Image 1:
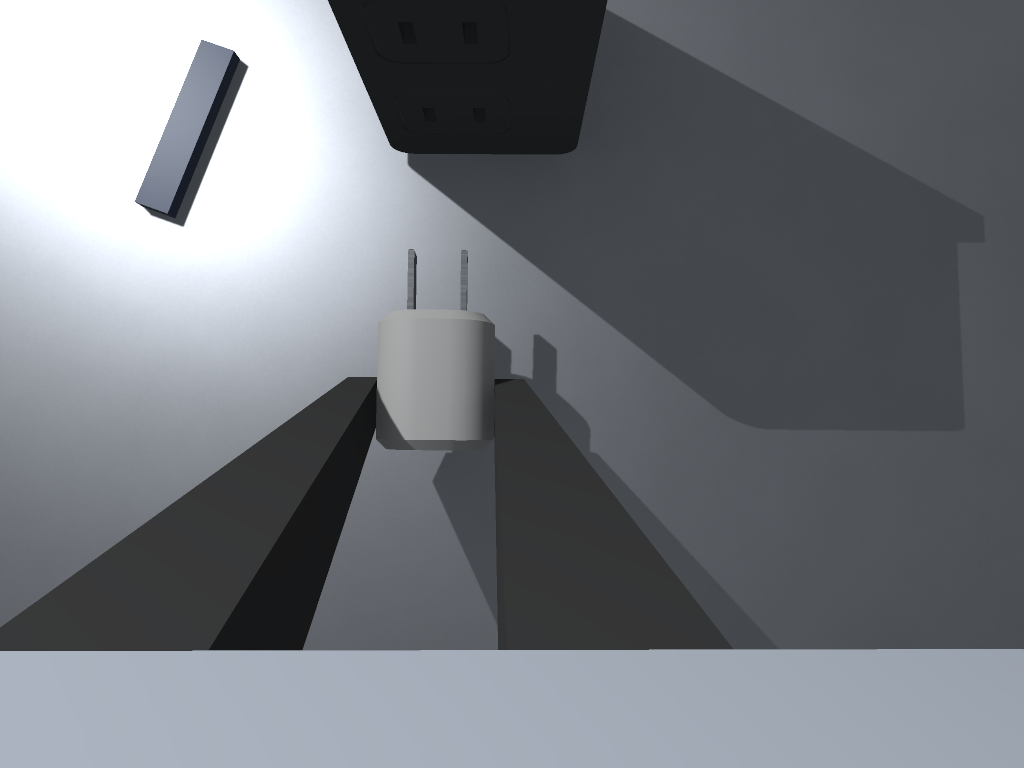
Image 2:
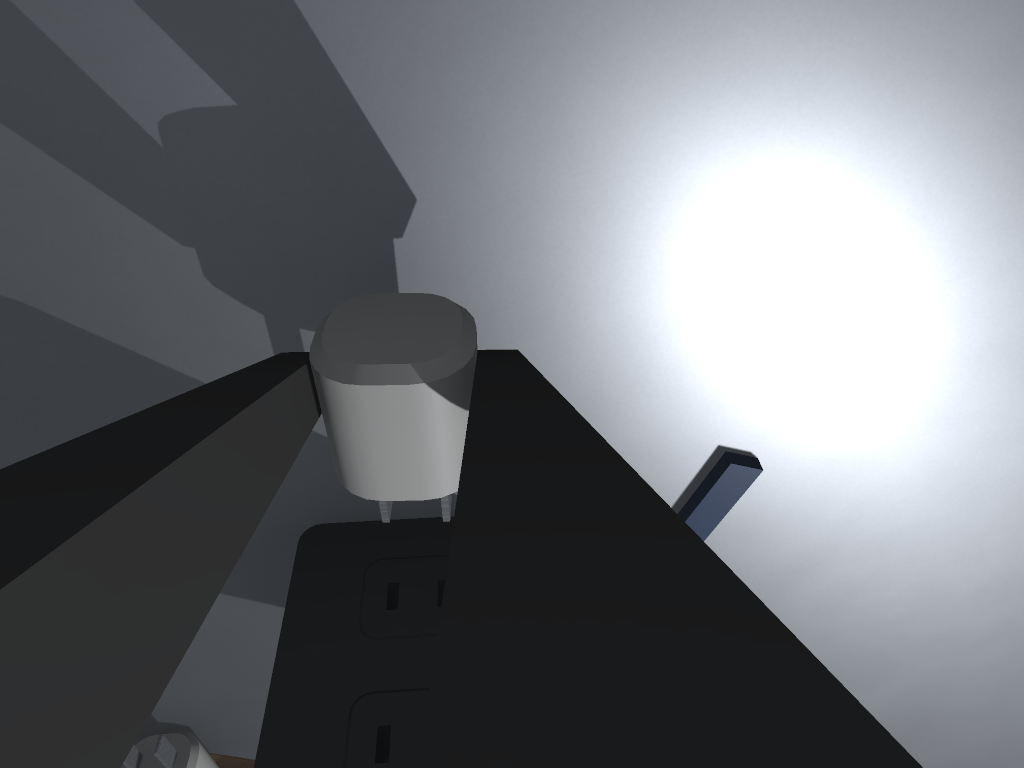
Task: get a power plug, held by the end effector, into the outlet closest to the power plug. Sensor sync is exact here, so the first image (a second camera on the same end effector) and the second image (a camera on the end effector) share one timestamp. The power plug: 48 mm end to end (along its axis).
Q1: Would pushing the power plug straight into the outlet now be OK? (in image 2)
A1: Not yet. Turn the power plug 3 degrees counterclockwise, as seen from its back end. Move the power plug 2.6 mm left and 3.6 mm away from the camera. Then push it straight in.
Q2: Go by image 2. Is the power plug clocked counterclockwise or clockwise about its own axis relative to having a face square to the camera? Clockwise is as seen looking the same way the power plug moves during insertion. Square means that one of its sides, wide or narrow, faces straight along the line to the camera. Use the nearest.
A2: clockwise
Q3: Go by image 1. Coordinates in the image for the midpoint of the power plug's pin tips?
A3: [438, 252]
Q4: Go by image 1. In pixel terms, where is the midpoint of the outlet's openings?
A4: [454, 115]
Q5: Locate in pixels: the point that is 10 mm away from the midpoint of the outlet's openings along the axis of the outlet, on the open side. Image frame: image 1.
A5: [454, 153]
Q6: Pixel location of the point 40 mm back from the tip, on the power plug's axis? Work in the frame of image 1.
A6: [436, 415]
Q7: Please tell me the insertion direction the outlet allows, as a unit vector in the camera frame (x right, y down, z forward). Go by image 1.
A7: [0.01, -1.00, 0.08]
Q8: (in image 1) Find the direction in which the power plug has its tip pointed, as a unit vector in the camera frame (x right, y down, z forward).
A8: [0.01, -1.00, 0.06]
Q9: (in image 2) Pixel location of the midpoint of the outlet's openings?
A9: [418, 594]
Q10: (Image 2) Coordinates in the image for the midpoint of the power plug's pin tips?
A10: [417, 511]
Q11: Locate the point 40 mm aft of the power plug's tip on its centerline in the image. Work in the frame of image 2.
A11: [398, 363]
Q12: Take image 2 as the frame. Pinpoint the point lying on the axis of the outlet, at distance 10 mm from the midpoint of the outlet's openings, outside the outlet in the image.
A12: [414, 571]
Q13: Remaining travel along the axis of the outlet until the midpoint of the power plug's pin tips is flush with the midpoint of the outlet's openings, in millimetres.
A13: 36.4 mm
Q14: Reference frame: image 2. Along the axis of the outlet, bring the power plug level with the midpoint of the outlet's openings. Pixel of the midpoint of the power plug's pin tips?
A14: [430, 605]
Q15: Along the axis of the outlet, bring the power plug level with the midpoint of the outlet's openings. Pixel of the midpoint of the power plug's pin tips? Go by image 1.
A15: [441, 109]
